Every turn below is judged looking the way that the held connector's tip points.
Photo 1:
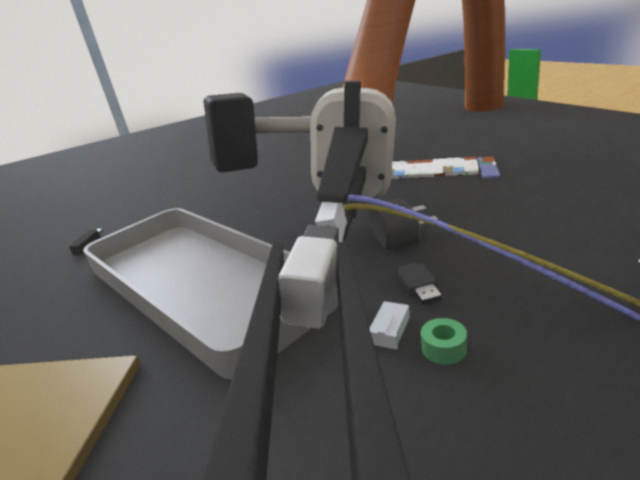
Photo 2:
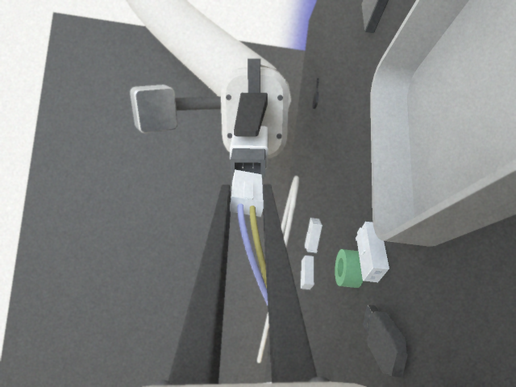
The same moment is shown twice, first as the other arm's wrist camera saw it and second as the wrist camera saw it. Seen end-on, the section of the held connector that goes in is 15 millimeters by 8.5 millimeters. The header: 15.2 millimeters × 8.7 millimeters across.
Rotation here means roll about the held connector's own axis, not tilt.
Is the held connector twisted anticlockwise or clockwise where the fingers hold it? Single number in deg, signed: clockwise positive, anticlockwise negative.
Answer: 13

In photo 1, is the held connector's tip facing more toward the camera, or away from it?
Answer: Toward

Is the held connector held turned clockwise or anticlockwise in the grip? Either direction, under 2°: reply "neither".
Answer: Clockwise
